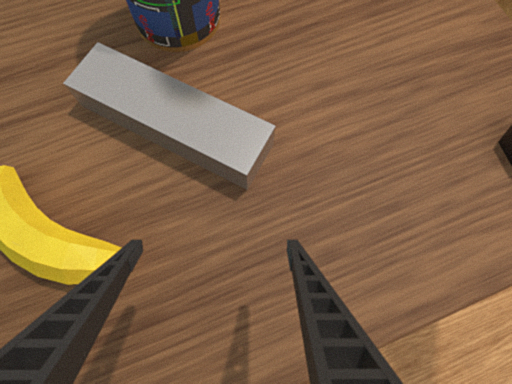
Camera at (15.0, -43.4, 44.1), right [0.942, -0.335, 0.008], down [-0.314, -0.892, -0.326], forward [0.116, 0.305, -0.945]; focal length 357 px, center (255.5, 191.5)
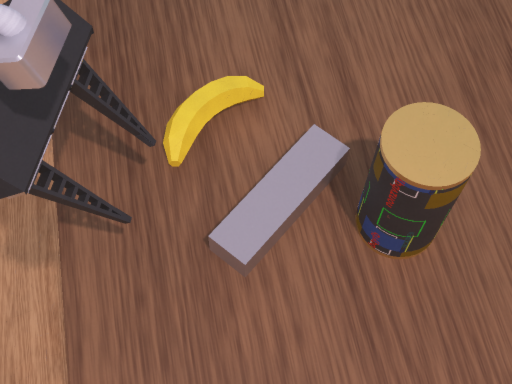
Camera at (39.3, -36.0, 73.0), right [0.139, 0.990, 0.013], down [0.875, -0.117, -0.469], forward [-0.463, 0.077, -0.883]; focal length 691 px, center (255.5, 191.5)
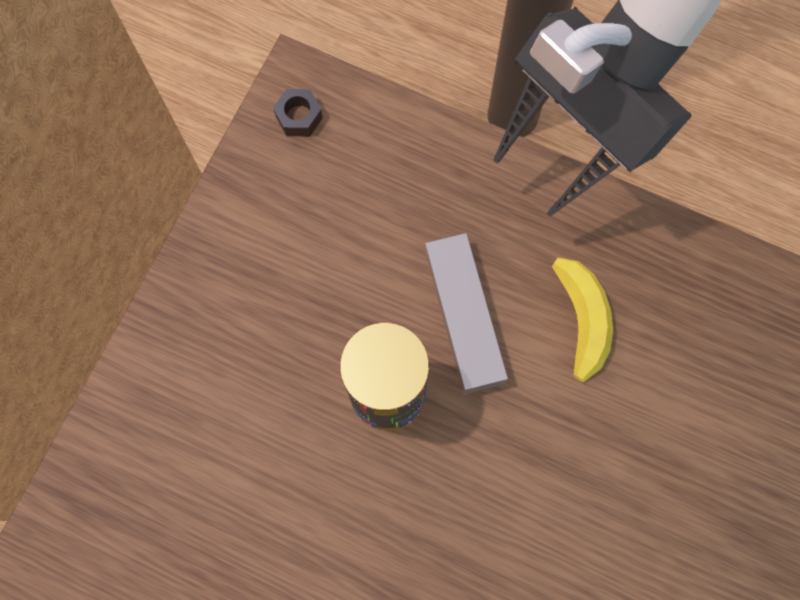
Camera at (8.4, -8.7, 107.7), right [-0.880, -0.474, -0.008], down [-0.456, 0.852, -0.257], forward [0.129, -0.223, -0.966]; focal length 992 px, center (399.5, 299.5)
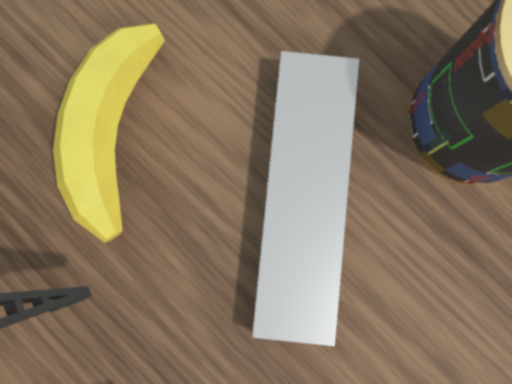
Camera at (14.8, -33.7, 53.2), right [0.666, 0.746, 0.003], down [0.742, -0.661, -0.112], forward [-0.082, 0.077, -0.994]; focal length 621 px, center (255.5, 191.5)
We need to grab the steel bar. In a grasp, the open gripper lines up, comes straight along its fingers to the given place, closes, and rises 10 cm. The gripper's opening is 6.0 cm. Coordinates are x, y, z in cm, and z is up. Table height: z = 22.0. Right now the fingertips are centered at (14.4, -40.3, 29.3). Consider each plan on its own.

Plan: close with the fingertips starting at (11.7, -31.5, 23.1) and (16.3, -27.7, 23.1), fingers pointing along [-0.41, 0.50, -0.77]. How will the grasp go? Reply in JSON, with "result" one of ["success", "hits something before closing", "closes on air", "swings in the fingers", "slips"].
{"result": "success"}

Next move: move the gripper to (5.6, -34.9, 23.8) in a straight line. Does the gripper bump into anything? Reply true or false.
true

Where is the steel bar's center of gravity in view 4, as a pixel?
(304, 197)

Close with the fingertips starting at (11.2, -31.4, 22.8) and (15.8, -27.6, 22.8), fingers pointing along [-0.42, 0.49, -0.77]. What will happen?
It's held firmly, and lifts cleanly.

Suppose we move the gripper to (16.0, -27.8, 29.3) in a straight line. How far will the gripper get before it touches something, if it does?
All the way
